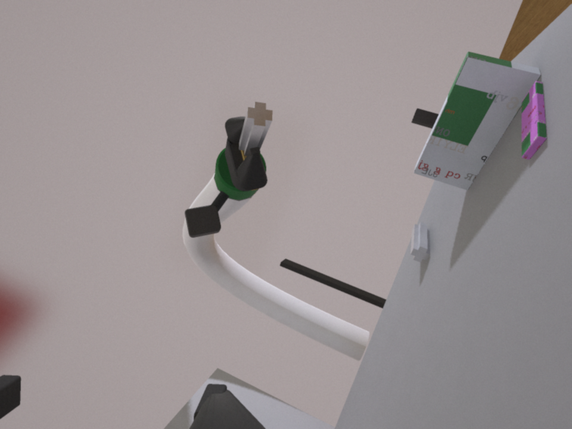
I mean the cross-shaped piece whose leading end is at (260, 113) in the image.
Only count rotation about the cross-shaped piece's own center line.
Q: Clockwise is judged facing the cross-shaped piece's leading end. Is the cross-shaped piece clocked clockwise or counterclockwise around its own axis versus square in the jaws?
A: clockwise
